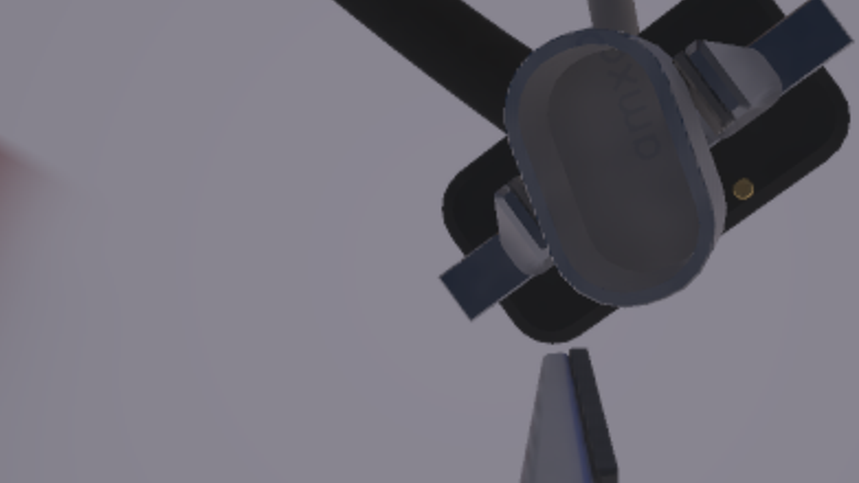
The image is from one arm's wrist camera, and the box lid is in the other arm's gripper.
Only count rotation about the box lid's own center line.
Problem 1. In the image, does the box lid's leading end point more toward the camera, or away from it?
Toward
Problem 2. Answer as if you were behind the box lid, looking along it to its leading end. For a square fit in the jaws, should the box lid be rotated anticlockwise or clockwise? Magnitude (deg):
16.8 degrees clockwise
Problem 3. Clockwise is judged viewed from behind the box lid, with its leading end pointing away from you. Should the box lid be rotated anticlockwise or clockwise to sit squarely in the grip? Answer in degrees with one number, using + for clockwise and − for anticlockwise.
16.8
